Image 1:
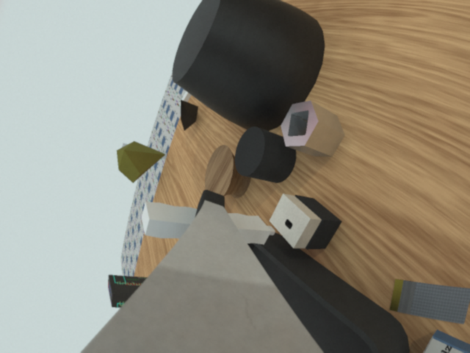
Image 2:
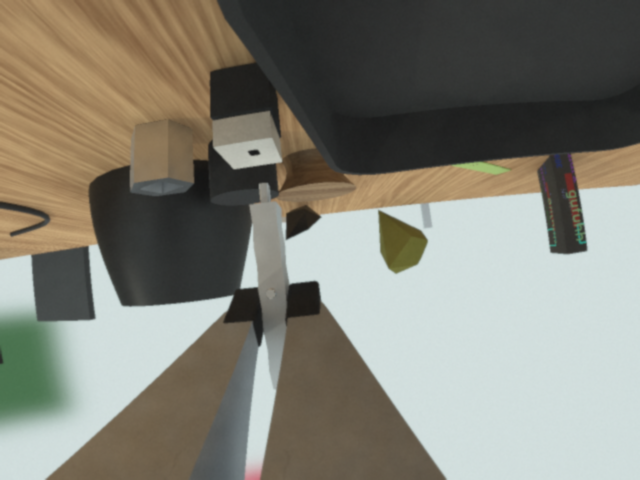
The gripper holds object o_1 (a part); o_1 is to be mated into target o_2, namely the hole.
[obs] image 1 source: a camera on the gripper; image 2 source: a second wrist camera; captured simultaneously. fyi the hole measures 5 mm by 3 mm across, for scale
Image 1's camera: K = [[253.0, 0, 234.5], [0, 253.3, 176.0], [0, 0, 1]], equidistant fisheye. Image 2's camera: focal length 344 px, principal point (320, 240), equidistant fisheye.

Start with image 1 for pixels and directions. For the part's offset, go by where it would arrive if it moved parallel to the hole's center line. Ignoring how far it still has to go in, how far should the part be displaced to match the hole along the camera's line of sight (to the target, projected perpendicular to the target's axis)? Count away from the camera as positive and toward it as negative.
+0.8 mm
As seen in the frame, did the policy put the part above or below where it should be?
Below
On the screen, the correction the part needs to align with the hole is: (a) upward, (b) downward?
(a) upward
